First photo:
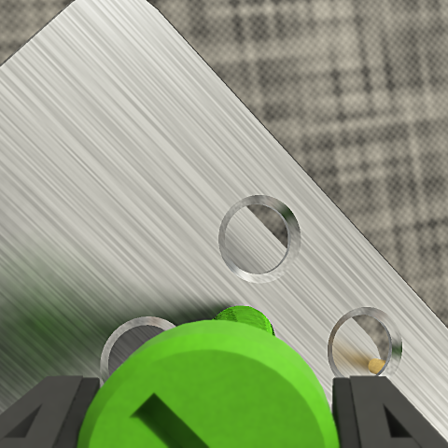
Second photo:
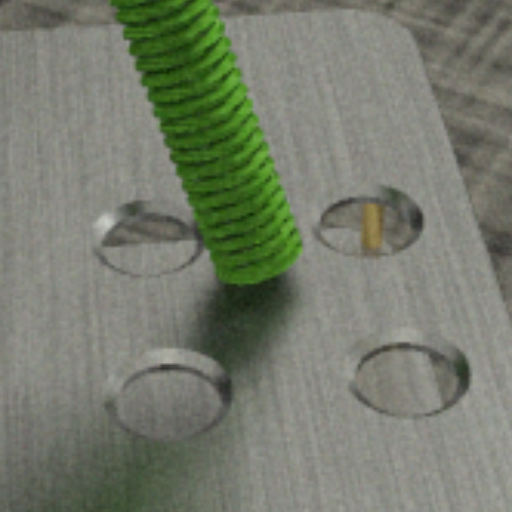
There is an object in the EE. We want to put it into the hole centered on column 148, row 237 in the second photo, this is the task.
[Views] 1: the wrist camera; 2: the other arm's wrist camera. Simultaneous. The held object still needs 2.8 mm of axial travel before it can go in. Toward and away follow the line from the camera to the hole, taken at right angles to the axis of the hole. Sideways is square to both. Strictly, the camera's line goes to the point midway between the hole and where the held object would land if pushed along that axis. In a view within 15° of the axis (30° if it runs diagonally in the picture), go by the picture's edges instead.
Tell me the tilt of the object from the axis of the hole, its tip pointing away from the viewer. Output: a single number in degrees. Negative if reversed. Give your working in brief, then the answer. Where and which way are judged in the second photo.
If it were straight, the object would be seen about 49° from end-on
It's seen about 62° from end-on
Its tail end leans 62 - 49 = 13° away from the viewer, so its tip points toward the viewer
=> -13
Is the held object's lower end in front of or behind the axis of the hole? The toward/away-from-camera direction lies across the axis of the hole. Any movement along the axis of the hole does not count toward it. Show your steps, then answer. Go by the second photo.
The second photo: tip at (260,260), hole at (148,237)
The first photo: tip at (240,339), hole at (146,363)
Let g be the gap along the axis, d the offset away from the second photo's camera, and s the offset to the right in the second photo
s ≈ 18.9 mm
In the second photo it looks -4.9 mm out along the axis: 0.76 g + 0.65 d - 0.03 s = -4.9
In the first photo it looks 15.7 mm out along the axis: 0.27 g - 0.92 d + 0.3 s = 15.7
Solving: g = 2.9 mm, d = -10.1 mm
=> In front
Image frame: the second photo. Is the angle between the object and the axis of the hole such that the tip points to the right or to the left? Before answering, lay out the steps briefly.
Tip at (260,260)
30 mm back along its center line: (201,105)
If it were straight, that would be at (260,117)
The difference has a component of 57.4 px to the left
At about 6.3 px/mm, that's 57.4 / 6.3 = 9.1 mm
Its tail end leans asin(9.1 / 30) = 18° that way, so its tip points to the right
=> Right
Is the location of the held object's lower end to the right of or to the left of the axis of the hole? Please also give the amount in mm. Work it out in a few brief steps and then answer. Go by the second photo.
Tip at (260,260), hole at (148,237)
Gap along the axis ≈ 2.8 mm
Pushed straight in, it lands at (260,272)
Its miss has a component of 110.4 px to the right
Scale that way ≈ 5.85 px/mm
Offset = 110.4 / 5.85 = 18.9 mm
=> Right, 18.9 mm
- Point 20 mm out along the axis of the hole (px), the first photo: (170,376)
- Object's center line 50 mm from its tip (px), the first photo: (229,384)
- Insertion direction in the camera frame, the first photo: [-0.37, 0.02, 0.93]
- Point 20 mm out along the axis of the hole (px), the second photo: (143,145)
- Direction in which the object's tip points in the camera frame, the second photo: [0.30, 0.83, 0.47]
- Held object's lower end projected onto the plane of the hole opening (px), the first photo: (236,338)
